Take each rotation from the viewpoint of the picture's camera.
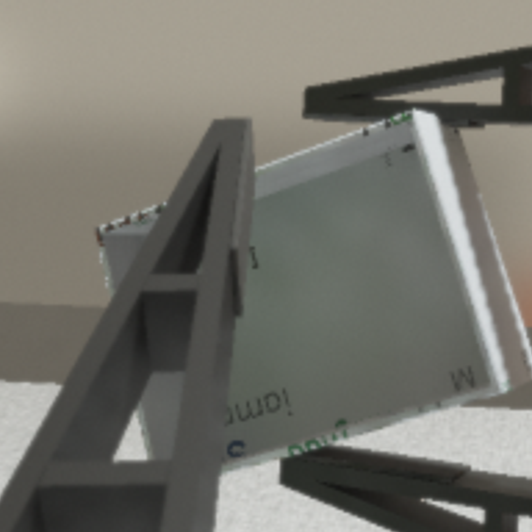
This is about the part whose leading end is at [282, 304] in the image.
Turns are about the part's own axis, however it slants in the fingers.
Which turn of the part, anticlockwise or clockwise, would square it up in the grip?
clockwise
